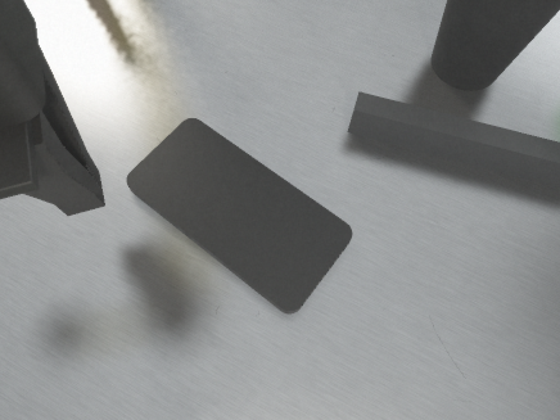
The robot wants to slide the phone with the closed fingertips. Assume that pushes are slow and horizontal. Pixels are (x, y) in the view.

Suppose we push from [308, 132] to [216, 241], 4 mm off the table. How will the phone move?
It slides, and turns clockwise by about 35° (seen from above).
